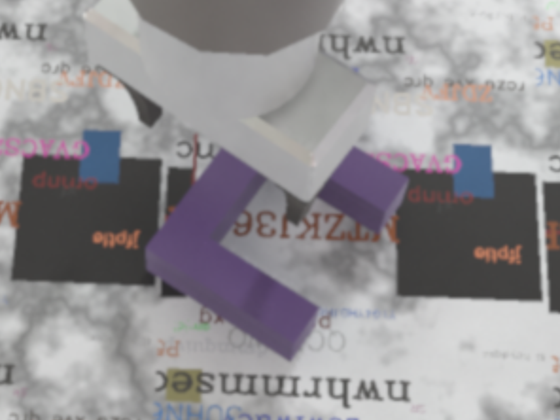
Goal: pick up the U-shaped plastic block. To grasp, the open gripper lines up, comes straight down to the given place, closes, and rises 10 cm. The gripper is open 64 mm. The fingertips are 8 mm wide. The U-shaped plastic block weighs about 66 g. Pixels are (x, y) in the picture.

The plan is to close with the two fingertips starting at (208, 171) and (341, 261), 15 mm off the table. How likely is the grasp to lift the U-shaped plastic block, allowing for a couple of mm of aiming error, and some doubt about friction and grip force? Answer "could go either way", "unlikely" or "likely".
could go either way
